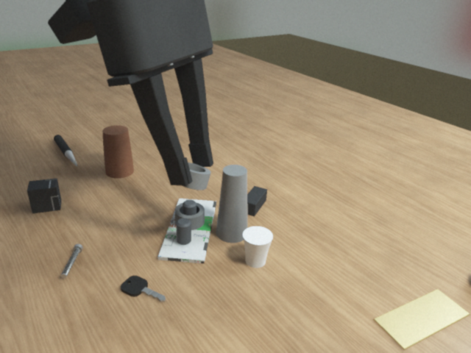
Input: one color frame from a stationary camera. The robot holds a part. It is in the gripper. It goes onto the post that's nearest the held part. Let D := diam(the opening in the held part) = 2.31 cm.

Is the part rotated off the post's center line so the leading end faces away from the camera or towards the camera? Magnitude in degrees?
12.9° towards
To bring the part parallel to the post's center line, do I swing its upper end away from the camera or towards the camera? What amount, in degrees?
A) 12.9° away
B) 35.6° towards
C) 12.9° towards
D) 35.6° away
C
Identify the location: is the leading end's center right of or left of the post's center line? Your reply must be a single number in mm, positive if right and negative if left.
7.4
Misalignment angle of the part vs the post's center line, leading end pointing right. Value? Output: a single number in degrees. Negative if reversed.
-15.7
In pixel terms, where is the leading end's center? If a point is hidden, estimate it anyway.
(190, 183)
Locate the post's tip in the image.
(183, 221)
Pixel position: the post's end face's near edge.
(183, 224)
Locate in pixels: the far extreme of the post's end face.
(183, 217)
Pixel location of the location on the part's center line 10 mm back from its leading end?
(192, 174)
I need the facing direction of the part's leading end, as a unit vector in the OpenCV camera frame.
[-0.29, 0.93, 0.24]
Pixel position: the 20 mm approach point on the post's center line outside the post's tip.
(183, 205)
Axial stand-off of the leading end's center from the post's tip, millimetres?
44.8 mm
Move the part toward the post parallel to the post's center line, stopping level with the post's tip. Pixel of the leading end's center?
(190, 220)
